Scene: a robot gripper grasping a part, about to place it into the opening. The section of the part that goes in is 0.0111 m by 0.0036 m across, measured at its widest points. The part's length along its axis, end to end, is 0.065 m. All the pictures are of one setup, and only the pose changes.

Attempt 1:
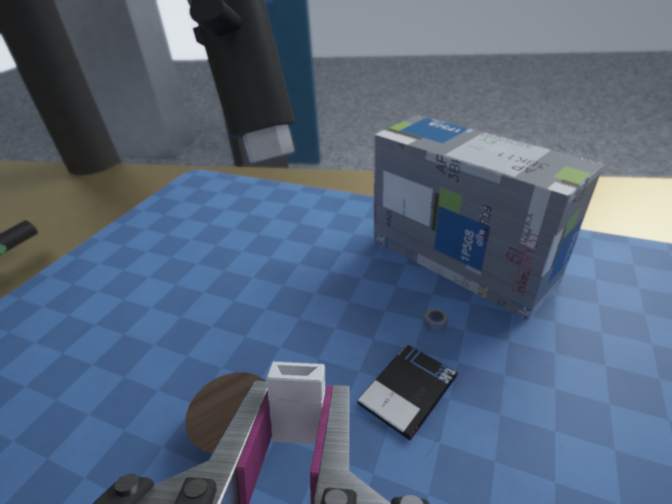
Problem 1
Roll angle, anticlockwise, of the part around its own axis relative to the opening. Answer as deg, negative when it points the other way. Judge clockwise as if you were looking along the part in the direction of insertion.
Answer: 0
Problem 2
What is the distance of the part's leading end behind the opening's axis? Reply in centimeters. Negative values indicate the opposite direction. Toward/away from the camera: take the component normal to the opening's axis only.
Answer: +0.3
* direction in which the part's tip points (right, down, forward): [0.24, 0.95, 0.21]

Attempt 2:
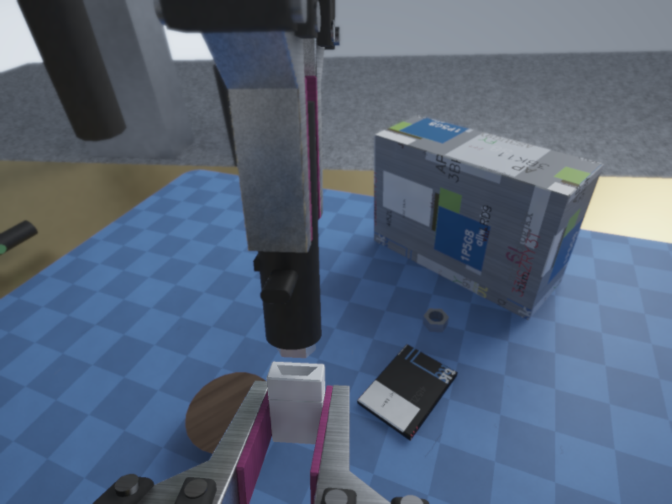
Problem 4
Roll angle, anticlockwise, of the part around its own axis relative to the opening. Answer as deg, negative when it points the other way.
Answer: 0
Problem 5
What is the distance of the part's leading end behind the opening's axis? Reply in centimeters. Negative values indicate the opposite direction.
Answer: 0.0
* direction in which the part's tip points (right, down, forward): [0.01, 0.92, 0.40]

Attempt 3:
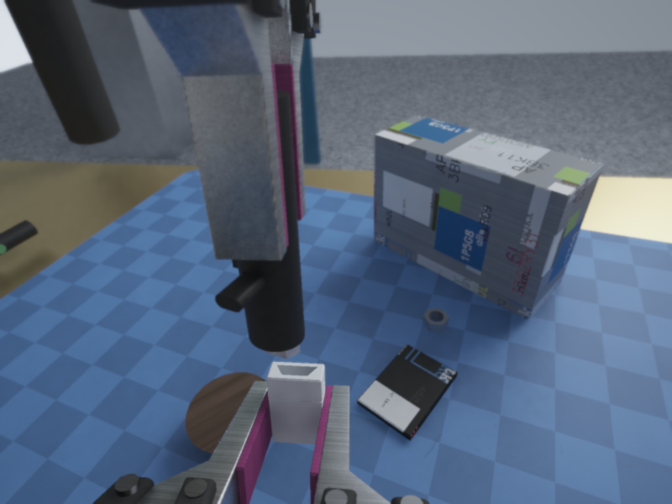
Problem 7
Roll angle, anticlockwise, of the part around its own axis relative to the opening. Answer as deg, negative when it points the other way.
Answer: -19
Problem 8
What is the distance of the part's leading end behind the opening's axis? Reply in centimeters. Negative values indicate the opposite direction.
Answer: -0.2
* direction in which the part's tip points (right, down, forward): [0.01, 0.87, 0.50]

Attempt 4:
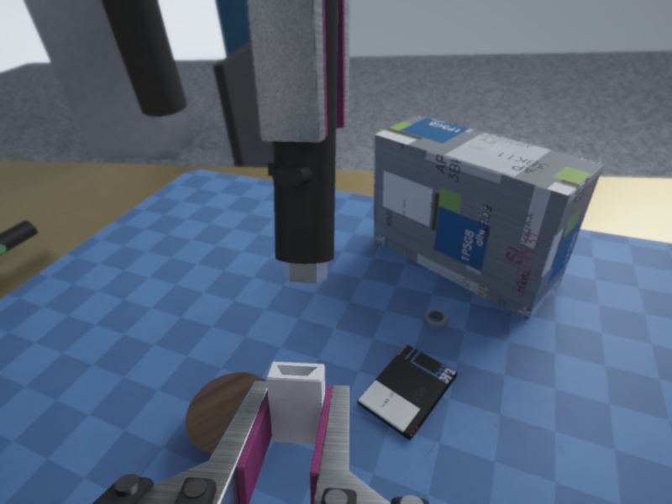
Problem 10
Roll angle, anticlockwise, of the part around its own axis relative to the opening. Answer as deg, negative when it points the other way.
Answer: -3
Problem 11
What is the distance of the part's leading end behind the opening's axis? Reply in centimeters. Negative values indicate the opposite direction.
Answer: +0.1
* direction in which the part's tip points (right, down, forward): [-0.02, 0.97, 0.22]

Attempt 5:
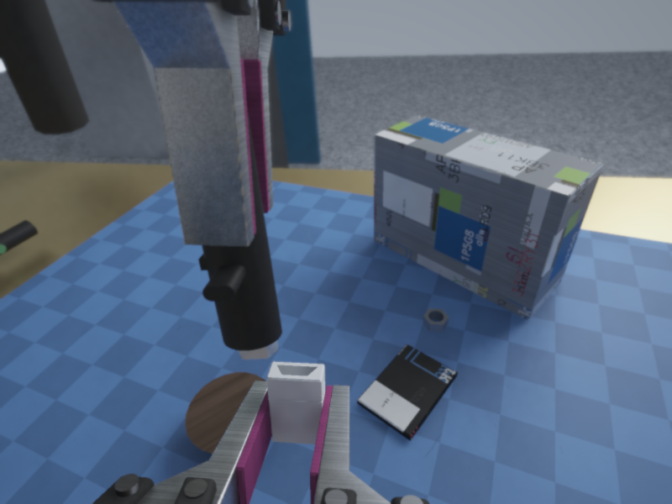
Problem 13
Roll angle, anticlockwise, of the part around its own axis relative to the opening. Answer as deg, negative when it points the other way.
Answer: +3
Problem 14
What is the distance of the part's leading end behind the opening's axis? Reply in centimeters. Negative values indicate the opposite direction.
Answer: -0.3
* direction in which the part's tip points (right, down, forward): [0.08, 0.92, 0.39]

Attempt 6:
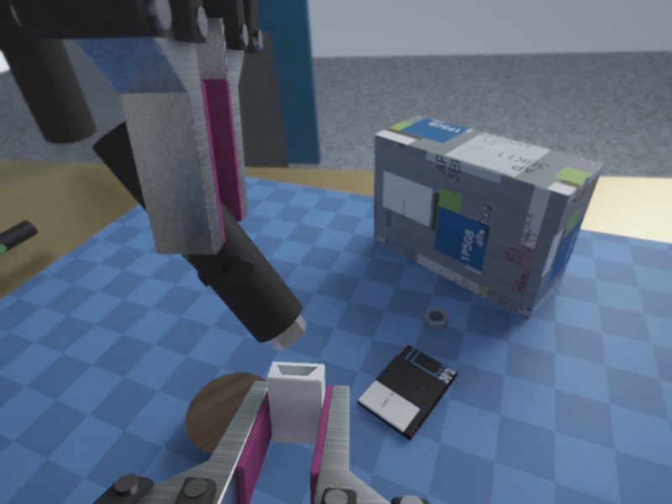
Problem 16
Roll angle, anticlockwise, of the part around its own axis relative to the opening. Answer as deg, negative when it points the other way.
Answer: +32
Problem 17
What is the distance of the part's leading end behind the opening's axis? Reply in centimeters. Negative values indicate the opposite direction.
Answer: 0.0
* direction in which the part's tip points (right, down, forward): [0.55, 0.77, 0.32]

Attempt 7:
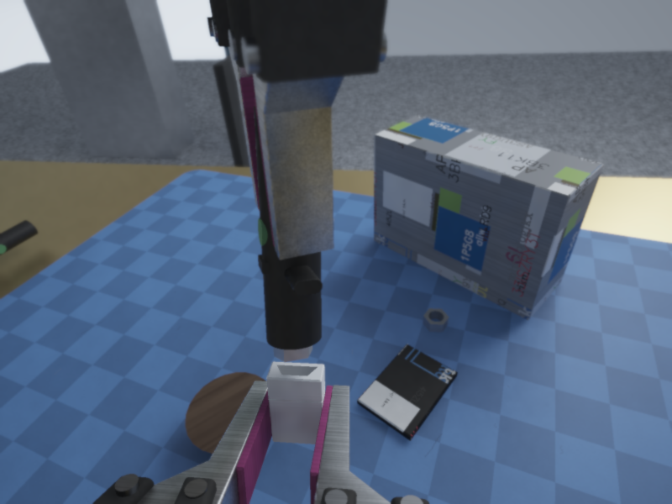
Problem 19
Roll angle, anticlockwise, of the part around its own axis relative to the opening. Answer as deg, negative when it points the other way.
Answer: +24
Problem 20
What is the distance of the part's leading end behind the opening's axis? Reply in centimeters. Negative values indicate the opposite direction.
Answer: 0.0
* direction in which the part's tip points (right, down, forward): [0.00, 0.95, 0.31]

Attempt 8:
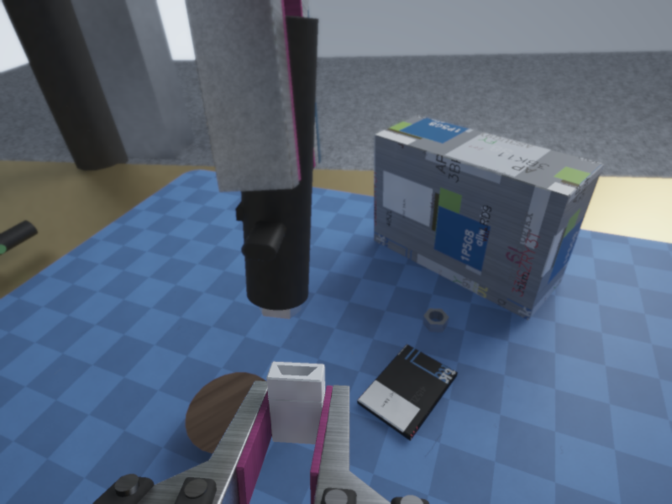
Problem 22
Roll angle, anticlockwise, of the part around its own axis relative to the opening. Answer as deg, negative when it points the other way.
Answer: 0
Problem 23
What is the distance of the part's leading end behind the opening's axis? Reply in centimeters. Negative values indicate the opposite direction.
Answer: -0.4
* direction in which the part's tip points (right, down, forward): [-0.06, 0.86, 0.50]
